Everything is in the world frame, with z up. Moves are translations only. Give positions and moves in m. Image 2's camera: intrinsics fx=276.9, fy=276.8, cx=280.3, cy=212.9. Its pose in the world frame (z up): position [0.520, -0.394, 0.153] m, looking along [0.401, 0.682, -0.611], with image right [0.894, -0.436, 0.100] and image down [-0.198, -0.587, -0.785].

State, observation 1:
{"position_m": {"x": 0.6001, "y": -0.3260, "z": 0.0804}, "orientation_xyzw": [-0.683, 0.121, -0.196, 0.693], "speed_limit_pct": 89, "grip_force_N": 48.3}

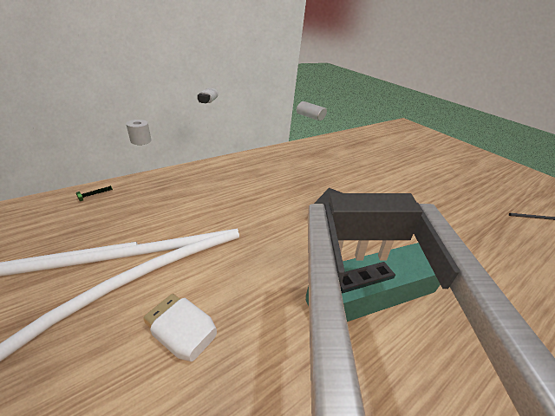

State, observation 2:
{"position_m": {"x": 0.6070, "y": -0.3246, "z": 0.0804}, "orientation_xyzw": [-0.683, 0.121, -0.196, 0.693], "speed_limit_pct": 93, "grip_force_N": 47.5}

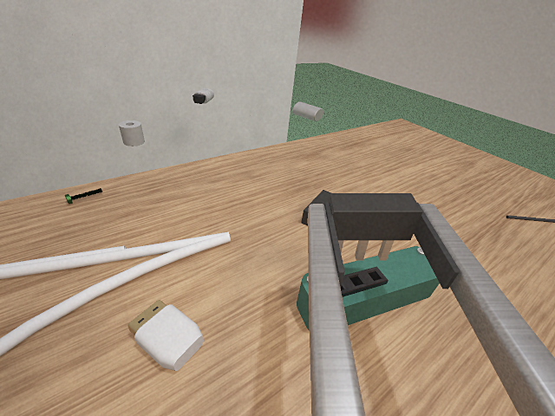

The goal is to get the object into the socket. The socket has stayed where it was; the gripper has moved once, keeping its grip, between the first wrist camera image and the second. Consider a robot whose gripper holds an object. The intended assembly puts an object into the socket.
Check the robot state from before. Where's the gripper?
{"x": 0.6070, "y": -0.3246, "z": 0.0804}
